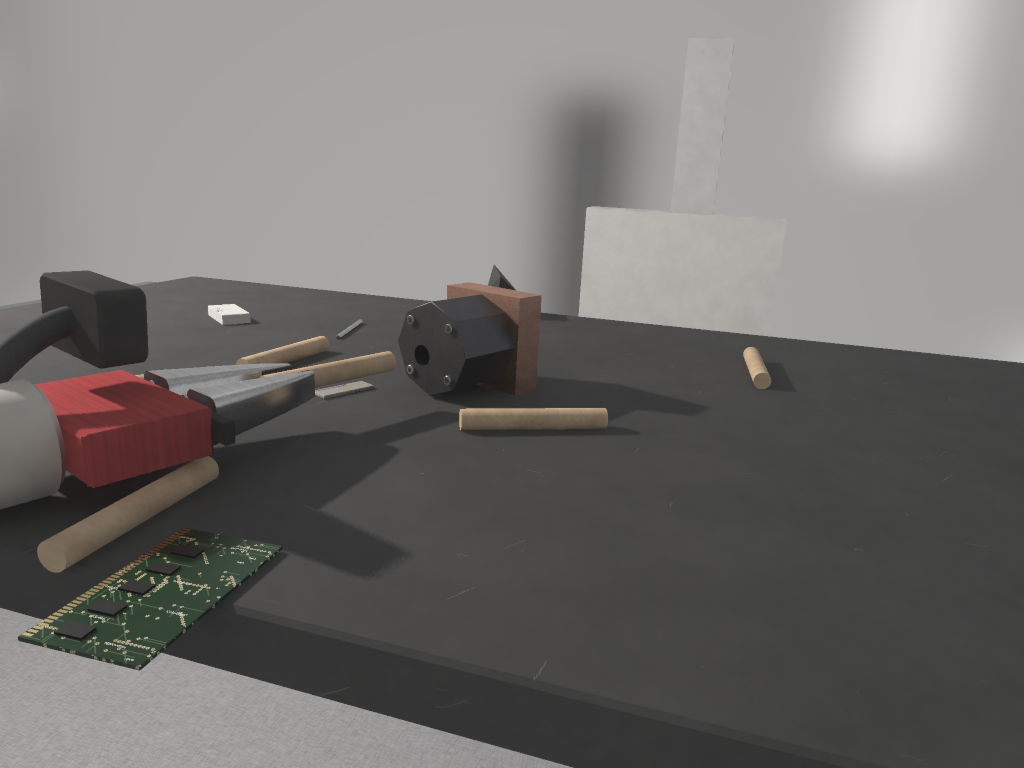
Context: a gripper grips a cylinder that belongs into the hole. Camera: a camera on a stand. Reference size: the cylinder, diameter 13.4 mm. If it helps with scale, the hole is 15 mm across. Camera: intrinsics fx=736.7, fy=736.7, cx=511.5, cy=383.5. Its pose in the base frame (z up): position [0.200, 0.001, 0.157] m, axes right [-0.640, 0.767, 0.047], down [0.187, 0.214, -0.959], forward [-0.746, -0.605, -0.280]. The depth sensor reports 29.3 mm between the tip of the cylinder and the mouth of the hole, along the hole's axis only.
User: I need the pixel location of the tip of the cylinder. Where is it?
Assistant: (389, 361)
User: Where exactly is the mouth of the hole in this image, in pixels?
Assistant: (421, 355)
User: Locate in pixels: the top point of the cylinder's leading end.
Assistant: (387, 351)
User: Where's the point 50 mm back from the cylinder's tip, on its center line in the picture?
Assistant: (326, 374)
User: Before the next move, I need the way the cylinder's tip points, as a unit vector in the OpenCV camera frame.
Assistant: [0.65, -0.18, 0.73]
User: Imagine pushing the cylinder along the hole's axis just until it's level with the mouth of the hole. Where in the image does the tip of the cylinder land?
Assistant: (421, 354)
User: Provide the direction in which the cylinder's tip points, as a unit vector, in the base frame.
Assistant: [-1.00, 0.02, 0.00]
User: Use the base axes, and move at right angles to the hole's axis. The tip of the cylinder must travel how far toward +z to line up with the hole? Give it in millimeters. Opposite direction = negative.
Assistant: -0.9
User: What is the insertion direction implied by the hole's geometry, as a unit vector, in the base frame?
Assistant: [-1.00, 0.00, 0.00]
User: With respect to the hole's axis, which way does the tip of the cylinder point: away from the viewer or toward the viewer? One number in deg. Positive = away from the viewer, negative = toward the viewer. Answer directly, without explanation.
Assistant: -1
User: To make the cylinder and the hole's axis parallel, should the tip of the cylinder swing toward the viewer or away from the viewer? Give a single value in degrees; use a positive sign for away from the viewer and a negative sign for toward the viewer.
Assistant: 1
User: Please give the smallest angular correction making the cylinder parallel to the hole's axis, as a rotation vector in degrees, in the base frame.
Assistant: [0, 0, 1]
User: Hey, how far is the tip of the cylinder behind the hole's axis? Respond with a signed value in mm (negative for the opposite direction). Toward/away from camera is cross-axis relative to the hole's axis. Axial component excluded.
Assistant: -0.2
